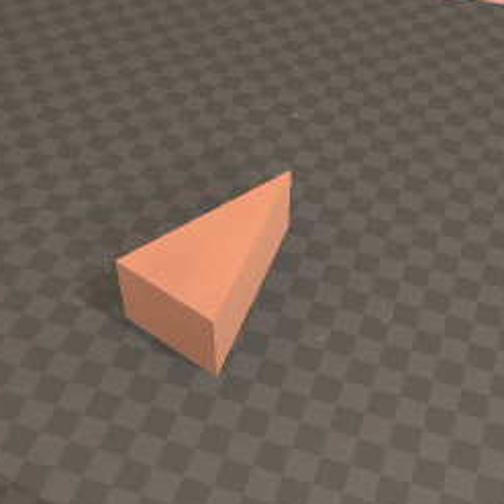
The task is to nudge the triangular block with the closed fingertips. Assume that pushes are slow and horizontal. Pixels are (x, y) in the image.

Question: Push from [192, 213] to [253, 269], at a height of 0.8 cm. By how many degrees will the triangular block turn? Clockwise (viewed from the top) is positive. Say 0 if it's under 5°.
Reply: 33
